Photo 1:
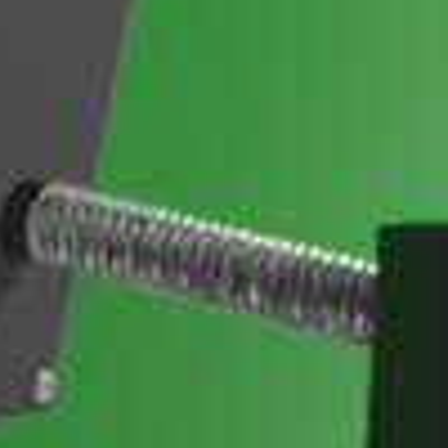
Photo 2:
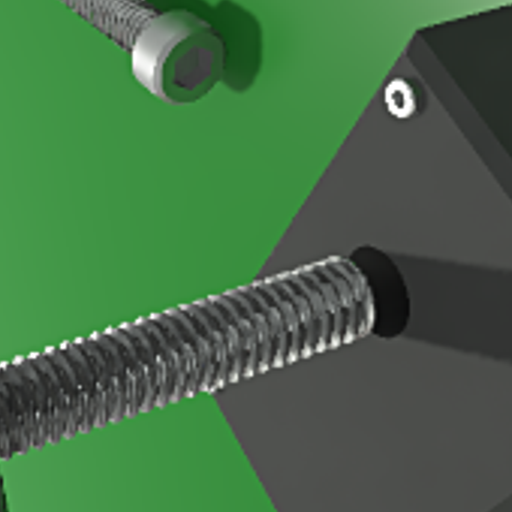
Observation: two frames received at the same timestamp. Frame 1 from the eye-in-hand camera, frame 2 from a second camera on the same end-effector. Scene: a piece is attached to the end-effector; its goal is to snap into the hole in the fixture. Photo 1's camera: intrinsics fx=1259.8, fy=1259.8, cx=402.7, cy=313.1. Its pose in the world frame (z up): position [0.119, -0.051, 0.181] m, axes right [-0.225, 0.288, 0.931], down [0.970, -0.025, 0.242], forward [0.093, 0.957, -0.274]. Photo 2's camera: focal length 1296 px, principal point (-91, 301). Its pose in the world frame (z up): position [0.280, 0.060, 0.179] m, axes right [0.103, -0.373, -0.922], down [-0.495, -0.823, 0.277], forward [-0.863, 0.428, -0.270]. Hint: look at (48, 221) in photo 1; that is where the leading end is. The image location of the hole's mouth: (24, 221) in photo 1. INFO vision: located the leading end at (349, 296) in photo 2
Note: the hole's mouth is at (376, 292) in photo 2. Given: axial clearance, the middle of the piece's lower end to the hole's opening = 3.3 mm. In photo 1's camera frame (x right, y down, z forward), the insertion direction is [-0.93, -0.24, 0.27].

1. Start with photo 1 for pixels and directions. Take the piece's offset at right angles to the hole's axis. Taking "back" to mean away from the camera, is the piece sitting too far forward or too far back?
too far back

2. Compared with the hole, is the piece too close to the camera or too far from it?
Too far

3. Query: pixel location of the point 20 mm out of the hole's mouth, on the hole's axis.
(141, 252)

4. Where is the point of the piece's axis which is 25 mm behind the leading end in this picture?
(196, 260)

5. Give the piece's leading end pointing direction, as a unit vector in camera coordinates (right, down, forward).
[-0.93, -0.24, 0.27]

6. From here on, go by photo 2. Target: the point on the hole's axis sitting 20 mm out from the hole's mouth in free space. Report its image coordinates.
(250, 334)

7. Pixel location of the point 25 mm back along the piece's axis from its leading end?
(190, 349)

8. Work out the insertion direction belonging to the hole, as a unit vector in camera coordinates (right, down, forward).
[0.92, -0.28, 0.27]

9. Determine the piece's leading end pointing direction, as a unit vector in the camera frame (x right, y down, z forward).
[0.92, -0.28, 0.27]

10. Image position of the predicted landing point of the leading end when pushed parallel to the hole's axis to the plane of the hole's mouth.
(370, 289)

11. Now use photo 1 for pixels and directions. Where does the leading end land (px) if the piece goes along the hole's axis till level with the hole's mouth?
(28, 216)

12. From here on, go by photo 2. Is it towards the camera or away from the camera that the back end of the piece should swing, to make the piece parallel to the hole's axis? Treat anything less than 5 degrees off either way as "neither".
neither
